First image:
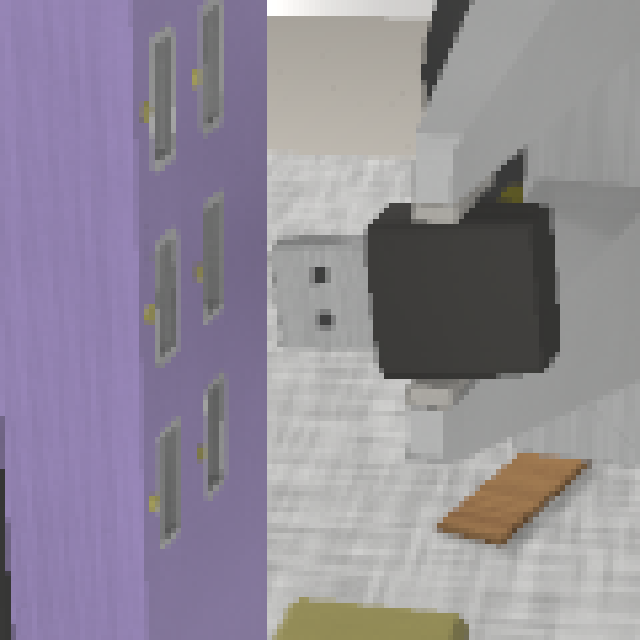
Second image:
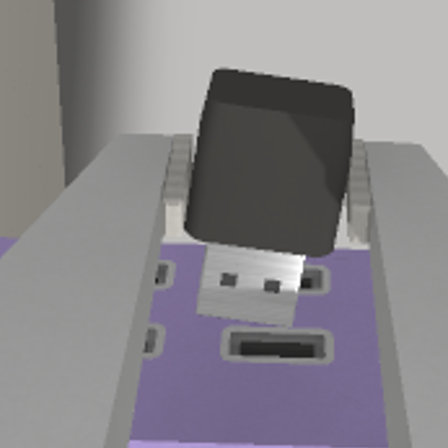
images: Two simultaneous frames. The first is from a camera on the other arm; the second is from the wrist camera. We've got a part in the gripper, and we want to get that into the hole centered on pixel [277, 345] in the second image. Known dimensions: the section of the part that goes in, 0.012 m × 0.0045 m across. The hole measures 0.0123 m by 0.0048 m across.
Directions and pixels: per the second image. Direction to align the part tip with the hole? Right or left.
Right

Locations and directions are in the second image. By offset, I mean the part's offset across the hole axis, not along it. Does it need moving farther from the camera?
Yes.

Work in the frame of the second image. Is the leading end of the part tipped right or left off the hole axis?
Left

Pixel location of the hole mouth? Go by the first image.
(213, 257)

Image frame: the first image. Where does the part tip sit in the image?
(280, 292)

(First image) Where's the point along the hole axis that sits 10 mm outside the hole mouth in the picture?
(298, 266)

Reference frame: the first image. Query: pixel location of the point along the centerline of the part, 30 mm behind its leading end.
(544, 288)

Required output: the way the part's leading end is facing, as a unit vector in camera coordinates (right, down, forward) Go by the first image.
[-0.90, -0.03, 0.44]

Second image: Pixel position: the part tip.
(244, 310)

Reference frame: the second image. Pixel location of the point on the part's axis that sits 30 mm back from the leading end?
(282, 95)

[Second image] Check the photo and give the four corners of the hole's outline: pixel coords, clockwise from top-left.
(230, 331), (324, 334), (325, 359), (228, 355)

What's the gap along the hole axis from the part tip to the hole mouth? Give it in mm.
7 mm

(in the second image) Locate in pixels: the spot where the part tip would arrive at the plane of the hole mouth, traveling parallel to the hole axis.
(243, 358)

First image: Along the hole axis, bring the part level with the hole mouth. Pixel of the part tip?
(222, 286)
